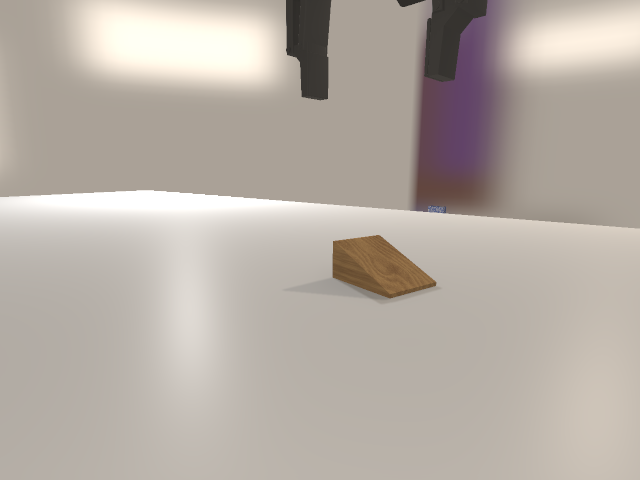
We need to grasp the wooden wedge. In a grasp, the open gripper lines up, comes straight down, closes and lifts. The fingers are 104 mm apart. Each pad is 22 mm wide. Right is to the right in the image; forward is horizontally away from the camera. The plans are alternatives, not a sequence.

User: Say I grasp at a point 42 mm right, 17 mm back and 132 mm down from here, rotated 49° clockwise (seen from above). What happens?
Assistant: It slips out of the fingers as they lift.

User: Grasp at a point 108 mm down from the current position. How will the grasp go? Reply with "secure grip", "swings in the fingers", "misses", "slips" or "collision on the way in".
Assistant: misses

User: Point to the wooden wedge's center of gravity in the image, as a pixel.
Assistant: [375, 266]

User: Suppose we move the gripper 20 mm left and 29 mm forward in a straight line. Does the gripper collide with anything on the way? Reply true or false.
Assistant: false
